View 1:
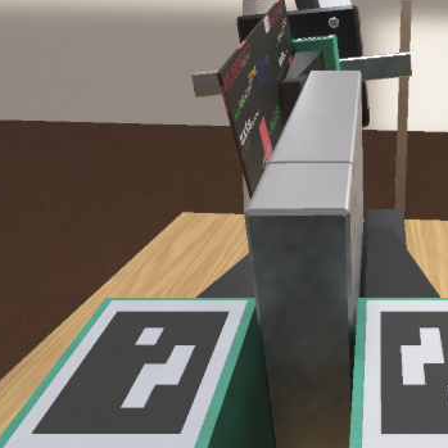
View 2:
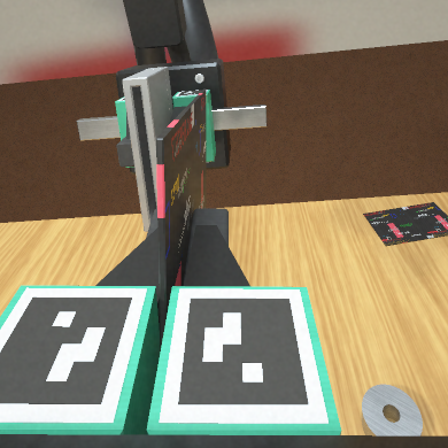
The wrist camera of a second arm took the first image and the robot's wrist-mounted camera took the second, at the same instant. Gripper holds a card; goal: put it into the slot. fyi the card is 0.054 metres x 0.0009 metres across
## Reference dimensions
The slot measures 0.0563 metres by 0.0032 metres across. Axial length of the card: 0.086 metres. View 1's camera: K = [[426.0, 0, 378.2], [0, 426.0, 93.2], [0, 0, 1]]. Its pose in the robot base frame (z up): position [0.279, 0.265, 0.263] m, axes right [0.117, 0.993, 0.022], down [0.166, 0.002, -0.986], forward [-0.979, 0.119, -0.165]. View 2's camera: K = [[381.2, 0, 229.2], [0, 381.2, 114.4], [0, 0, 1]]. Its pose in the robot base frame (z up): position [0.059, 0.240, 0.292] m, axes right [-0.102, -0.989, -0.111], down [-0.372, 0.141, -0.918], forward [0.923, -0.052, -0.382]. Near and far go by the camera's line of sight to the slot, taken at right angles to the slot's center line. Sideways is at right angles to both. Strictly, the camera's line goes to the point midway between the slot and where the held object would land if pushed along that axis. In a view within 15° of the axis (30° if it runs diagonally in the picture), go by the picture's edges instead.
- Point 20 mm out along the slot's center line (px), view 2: [131, 177]
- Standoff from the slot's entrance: 14.7 mm
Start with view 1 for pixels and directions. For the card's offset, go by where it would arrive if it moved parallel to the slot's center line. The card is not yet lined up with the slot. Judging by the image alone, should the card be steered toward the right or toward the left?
Toward the right
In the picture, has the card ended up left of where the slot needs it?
Yes
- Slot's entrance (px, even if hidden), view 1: [340, 210]
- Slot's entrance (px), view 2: [145, 158]
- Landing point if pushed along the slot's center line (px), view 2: [207, 153]
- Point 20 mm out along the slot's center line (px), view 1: [345, 164]
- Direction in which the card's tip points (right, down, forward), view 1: [0.04, 0.41, -0.91]
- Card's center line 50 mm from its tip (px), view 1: [279, 92]
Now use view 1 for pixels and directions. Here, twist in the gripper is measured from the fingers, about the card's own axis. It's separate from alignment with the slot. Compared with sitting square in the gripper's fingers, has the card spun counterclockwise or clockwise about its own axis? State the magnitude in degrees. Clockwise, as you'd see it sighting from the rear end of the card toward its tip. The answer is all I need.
0°
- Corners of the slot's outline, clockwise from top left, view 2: [131, 87], [139, 86], [158, 224], [150, 224]
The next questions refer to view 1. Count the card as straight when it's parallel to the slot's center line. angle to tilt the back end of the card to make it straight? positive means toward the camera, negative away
-4°
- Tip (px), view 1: [245, 174]
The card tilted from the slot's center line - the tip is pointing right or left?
Right
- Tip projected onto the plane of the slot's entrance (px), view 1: [226, 210]
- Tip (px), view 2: [204, 166]
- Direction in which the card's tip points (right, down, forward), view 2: [0.00, -0.13, 0.99]
